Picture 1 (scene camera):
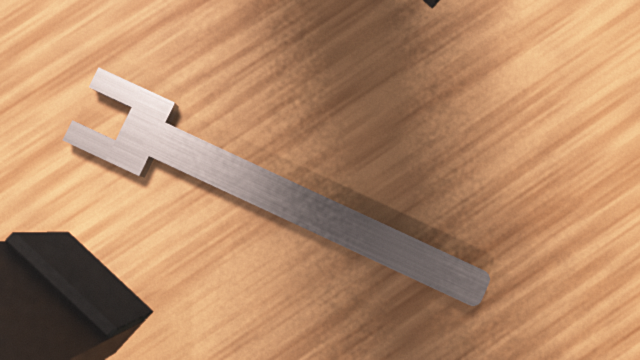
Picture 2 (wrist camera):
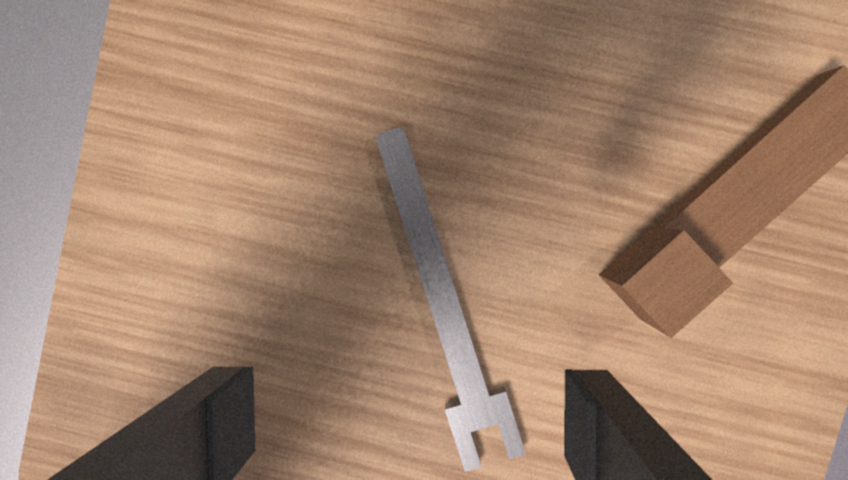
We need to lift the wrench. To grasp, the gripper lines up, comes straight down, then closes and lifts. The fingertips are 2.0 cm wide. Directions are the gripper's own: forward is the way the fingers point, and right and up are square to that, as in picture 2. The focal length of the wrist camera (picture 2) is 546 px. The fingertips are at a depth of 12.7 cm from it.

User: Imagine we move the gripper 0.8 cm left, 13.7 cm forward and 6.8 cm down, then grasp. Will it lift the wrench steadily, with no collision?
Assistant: No
